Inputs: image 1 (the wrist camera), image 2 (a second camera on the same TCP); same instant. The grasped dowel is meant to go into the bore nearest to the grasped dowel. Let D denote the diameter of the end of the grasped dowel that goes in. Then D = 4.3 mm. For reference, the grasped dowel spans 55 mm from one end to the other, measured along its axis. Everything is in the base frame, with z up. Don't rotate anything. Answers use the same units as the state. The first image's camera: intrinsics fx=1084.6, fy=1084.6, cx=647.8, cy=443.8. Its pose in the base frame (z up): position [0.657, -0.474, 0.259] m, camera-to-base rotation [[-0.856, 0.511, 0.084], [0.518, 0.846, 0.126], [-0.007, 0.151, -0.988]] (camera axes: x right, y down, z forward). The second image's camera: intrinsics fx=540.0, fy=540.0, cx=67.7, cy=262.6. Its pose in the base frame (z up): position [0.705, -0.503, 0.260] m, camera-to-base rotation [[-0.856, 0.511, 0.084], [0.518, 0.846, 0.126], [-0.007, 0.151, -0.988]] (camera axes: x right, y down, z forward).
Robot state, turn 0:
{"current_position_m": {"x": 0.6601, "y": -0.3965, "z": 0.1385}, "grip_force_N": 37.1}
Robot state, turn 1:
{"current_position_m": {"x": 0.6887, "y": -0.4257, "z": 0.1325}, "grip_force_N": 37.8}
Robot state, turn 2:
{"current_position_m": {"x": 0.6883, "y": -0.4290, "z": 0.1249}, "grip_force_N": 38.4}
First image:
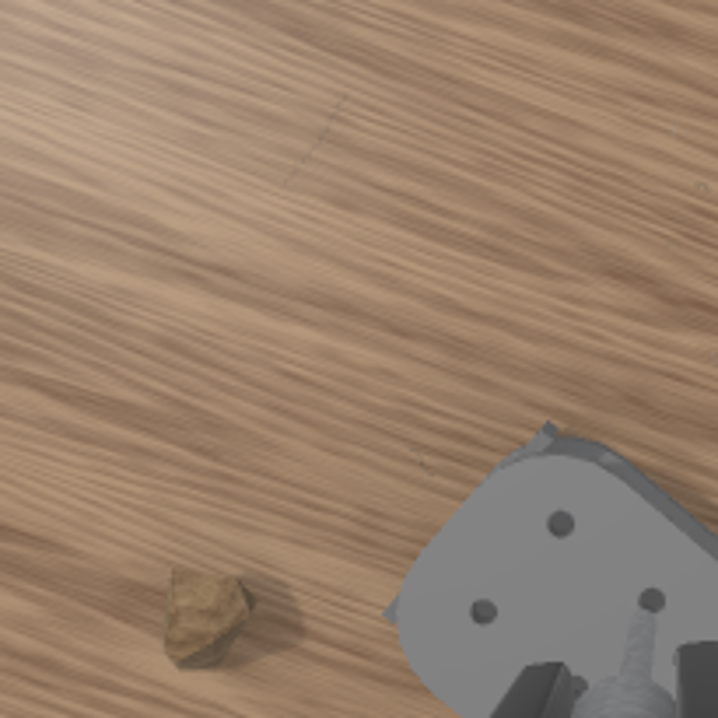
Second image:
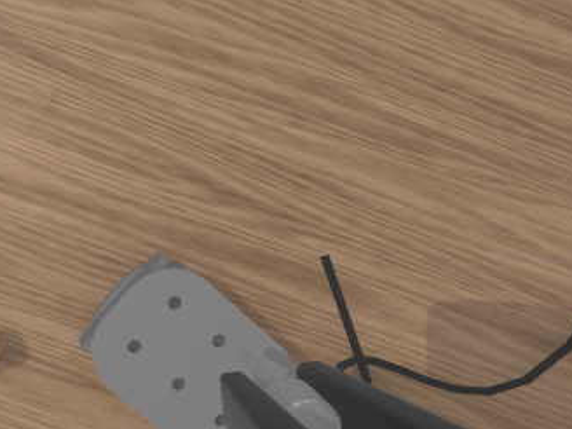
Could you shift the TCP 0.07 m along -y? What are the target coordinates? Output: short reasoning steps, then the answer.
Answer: Now at {"x": 0.6883, "y": -0.4290, "z": 0.1249}
Move by {"x": 0.0000, "y": -0.0700, "z": 0.0000}
x: 0.6883 + 0.0000 = 0.6883
y: -0.4290 - 0.0700 = -0.4990
z: 0.1249 + 0.0000 = 0.1249
Final answer: {"x": 0.6883, "y": -0.4990, "z": 0.1249}

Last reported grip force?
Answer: 38.4 N

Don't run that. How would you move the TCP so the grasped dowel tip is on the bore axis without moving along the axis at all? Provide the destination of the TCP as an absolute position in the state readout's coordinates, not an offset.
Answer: {"x": 0.6901, "y": -0.4235, "z": 0.1249}

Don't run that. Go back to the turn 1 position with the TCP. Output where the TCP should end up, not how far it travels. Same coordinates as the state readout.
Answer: {"x": 0.6887, "y": -0.4257, "z": 0.1325}
